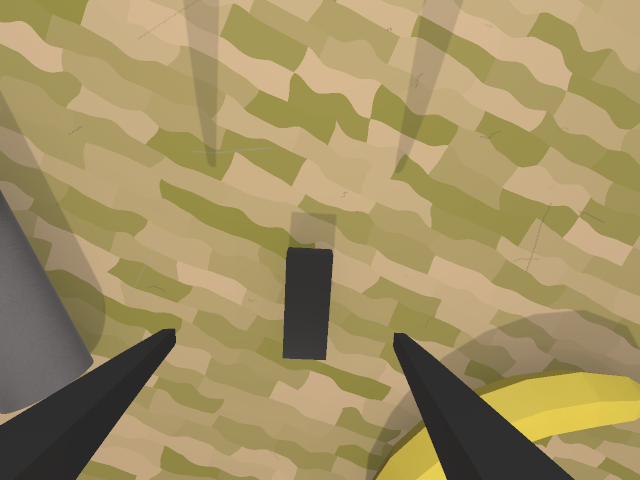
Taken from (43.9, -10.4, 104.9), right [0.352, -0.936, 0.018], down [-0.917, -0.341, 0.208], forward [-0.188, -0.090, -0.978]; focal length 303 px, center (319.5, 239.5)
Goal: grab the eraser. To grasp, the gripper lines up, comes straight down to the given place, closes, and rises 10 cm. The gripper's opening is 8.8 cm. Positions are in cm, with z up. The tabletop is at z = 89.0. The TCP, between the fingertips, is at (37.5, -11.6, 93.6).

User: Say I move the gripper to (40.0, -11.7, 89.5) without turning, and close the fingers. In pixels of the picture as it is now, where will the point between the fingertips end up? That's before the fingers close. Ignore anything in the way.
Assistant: (310, 255)

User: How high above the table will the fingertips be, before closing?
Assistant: 0.5 cm

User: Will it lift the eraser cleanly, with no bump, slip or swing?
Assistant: Yes.

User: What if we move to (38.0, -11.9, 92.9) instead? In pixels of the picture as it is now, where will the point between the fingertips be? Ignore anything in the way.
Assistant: (298, 321)

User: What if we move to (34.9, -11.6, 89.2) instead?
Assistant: (278, 334)

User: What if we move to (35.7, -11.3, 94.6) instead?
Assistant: (261, 389)

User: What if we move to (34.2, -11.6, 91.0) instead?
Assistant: (269, 364)
